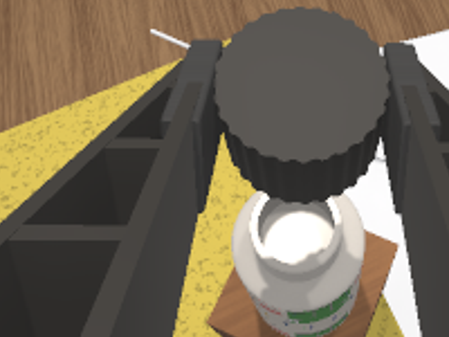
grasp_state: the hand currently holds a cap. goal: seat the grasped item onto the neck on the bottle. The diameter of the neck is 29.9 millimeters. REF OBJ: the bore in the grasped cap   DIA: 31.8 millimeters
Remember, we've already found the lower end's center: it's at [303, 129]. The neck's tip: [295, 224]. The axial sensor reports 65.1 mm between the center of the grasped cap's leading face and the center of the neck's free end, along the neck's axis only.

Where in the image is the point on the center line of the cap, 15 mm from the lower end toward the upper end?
[302, 101]
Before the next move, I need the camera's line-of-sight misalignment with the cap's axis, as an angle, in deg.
24
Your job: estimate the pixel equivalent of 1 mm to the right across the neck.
3.2
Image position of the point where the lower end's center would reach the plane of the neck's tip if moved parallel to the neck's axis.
[310, 210]
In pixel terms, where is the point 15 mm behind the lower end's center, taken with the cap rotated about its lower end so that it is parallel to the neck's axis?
[300, 102]
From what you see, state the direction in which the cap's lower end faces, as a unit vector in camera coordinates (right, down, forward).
[-0.02, 0.51, 0.86]
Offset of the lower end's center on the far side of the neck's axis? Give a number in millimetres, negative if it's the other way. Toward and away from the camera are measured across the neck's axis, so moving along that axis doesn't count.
4.0
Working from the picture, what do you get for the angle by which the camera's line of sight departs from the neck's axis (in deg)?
16
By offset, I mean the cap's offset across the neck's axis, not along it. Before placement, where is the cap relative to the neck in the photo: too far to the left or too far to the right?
It's too far to the right.
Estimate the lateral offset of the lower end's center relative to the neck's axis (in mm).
6.6
